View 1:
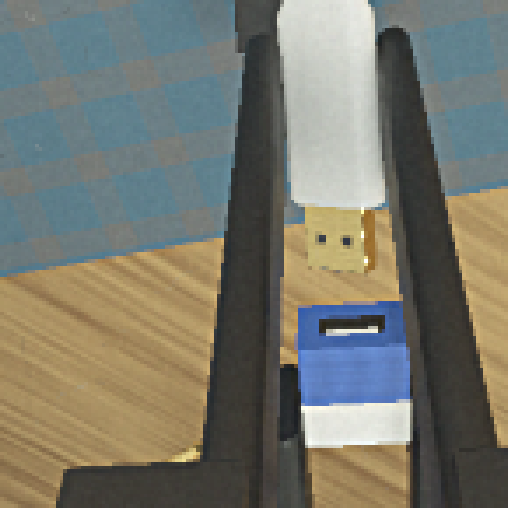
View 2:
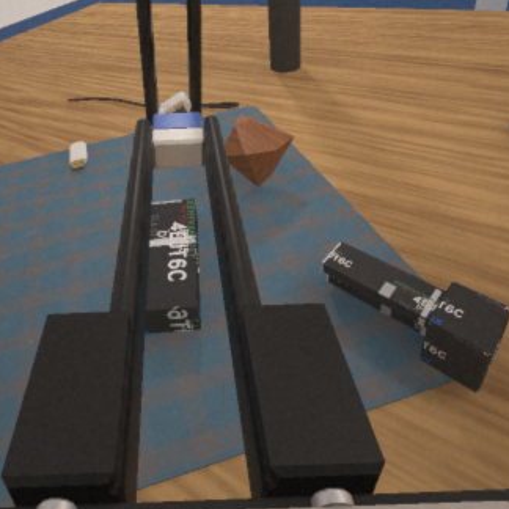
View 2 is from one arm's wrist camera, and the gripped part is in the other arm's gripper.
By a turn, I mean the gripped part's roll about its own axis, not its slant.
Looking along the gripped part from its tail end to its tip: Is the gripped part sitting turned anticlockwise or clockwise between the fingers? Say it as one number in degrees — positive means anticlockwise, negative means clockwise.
-31
